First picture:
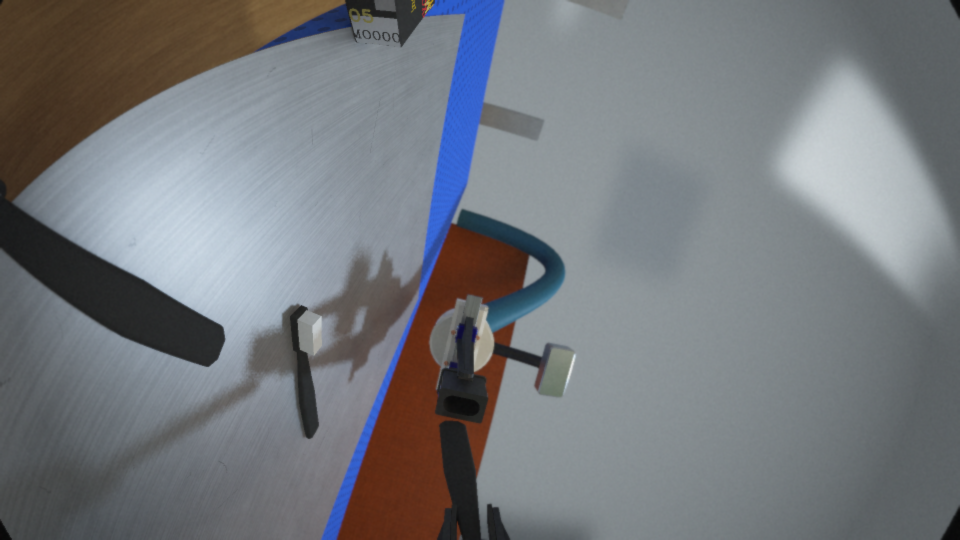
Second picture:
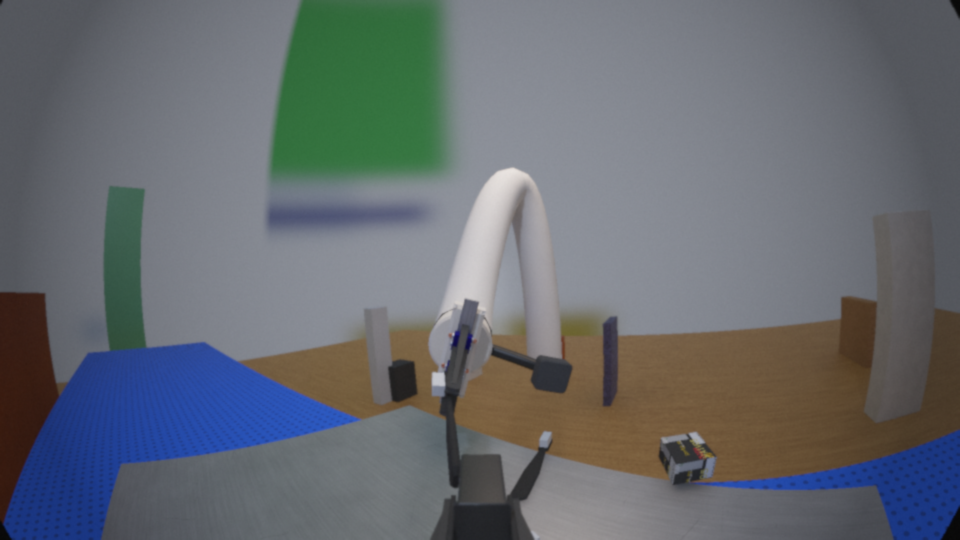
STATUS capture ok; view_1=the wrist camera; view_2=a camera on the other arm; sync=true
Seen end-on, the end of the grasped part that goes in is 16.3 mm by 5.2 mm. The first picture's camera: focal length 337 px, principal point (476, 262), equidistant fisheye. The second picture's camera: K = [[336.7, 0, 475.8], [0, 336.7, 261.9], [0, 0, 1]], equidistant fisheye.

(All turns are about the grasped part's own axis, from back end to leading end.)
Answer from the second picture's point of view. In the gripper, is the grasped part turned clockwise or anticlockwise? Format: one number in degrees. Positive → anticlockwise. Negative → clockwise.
9
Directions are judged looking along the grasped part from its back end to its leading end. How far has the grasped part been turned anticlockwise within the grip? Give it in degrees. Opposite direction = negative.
-9
